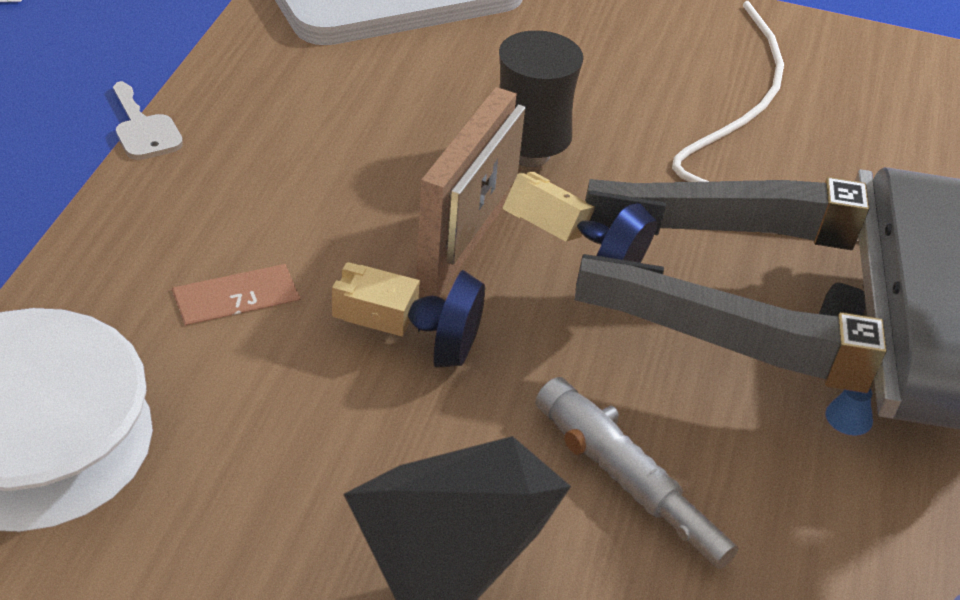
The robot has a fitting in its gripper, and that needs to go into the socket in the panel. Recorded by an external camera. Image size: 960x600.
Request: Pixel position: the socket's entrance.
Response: (488, 184)
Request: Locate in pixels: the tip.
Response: (517, 189)
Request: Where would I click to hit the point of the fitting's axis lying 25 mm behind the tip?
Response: (568, 217)
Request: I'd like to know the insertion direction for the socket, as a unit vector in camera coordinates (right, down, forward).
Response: [-0.91, -0.33, 0.26]
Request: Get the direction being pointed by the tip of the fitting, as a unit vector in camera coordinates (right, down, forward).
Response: [-0.83, -0.47, 0.29]
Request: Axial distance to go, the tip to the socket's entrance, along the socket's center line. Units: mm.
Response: 13 mm
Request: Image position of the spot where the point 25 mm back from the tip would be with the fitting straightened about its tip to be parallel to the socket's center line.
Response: (573, 208)
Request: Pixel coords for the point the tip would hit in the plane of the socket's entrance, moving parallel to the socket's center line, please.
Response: (488, 179)
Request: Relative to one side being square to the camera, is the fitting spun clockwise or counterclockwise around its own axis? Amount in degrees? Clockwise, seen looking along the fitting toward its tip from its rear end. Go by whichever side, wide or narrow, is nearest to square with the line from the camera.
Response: 13 degrees counterclockwise
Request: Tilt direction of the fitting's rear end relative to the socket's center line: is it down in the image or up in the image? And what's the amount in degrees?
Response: 9 degrees down
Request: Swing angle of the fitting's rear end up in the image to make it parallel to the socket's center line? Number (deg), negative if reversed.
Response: 9
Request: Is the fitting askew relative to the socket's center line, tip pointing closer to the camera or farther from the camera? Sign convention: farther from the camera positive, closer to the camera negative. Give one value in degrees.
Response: 3
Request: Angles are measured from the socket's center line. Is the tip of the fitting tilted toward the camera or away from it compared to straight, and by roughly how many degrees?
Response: Away from the camera, 3°
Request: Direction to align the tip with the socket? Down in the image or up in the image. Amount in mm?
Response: 2 mm down
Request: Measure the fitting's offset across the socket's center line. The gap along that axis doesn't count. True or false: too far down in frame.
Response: False
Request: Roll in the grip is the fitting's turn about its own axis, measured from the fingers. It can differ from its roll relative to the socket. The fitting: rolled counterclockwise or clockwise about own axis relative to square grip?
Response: Clockwise
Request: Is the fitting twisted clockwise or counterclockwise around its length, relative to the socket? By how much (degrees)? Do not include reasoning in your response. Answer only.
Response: 30 degrees clockwise
